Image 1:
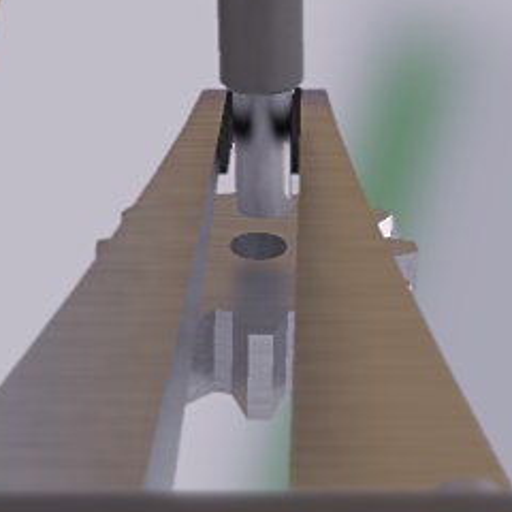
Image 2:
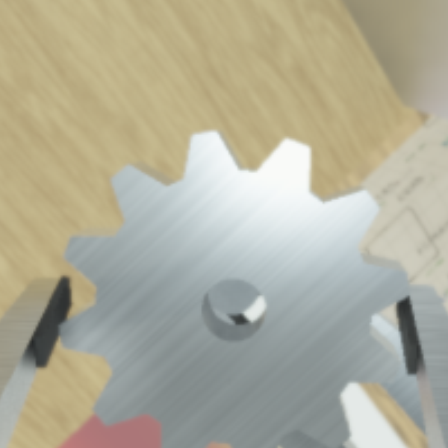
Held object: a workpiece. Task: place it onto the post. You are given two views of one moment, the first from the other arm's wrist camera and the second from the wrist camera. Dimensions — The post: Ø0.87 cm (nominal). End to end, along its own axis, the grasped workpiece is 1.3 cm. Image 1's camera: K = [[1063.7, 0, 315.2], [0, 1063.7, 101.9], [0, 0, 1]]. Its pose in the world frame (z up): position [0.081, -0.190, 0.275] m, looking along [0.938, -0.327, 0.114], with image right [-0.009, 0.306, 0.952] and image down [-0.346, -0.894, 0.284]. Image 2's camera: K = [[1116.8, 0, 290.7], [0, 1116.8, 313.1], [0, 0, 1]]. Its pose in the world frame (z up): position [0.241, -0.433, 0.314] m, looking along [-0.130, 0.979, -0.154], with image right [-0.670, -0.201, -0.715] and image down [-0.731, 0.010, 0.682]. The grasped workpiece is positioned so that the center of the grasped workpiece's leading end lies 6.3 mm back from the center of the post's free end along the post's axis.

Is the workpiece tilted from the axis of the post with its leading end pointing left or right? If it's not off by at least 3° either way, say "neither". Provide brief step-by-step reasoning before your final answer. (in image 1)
Leading end at [258, 245]
10 mm back along its center line: [256, 302]
If it were straight, that would be at [259, 302]
The difference has a component of 2.7 px left
At about 6.38 px/mm, that's 2.7 / 6.38 = 0.4 mm
Its tail end leans asin(0.4 / 10) = 2° that way, so its leading end points right
Answer: neither
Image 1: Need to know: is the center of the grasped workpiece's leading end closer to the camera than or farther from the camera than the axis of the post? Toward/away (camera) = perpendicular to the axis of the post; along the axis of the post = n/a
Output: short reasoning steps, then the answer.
Leading end at [258, 245], post at [264, 205]
Gap along the axis ≈ 6.3 mm
Pushed straight on, it lands at [257, 208]
Its miss has a component of 2.8 px closer to the camera
Scale that way ≈ 2.88 px/mm
Offset = 2.8 / 2.88 = 1.0 mm
Answer: Closer
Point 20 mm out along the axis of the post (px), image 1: [266, 319]
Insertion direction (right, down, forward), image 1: [0.00, -0.94, -0.35]
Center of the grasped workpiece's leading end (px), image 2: [238, 295]
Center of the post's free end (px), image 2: [232, 287]
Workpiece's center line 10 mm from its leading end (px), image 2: [234, 306]
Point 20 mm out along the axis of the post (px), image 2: [220, 312]
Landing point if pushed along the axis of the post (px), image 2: [241, 288]
